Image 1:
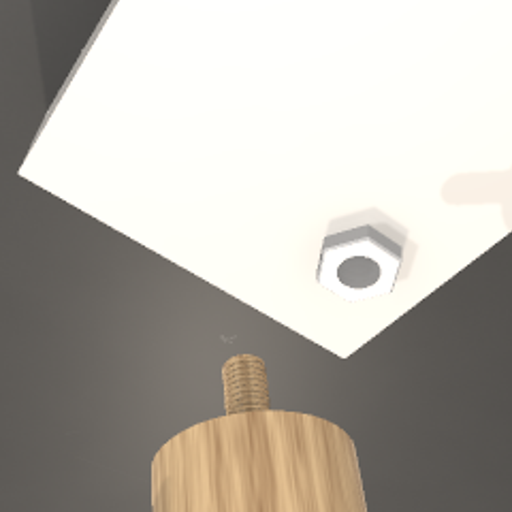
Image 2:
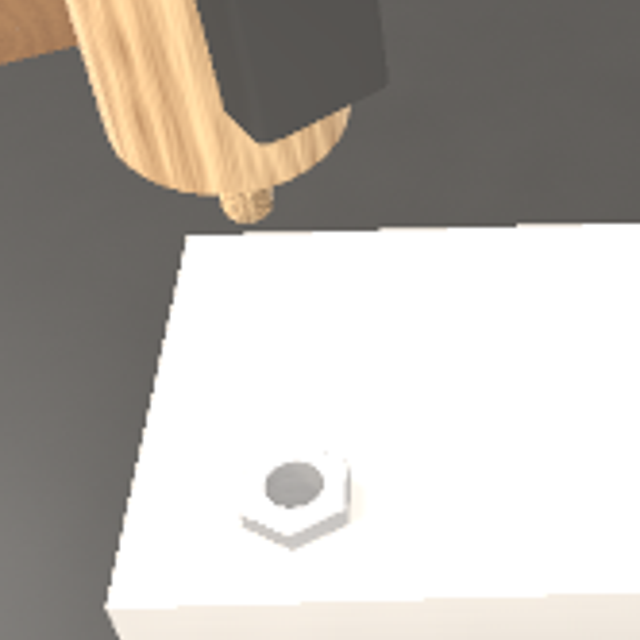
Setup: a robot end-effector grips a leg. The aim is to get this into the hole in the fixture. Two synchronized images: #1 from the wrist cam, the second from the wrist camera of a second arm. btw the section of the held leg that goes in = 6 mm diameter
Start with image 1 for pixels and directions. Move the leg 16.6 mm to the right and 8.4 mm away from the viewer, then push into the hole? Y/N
No. Tilt the leg's rear end 10° to the left and 4° toward the viewer, pivoting on its tip. Then make that move, and slide it straight in.

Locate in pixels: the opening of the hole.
(358, 272)

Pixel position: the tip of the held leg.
(243, 366)

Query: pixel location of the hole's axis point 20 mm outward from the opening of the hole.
(359, 361)

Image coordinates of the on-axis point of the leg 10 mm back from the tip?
(250, 428)

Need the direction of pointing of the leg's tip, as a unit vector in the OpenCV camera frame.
[-0.11, -0.80, 0.59]

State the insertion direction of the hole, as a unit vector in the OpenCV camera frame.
[0.07, -0.75, 0.65]

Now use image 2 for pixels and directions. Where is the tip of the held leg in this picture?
(247, 204)

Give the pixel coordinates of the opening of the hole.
(294, 484)

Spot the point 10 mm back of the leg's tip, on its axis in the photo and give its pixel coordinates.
(235, 142)

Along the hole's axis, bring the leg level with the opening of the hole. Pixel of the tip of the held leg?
(282, 378)

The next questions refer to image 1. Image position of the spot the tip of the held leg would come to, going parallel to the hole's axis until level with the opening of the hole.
(260, 229)

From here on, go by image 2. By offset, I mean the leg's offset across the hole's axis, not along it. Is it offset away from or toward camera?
Away

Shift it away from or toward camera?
Toward
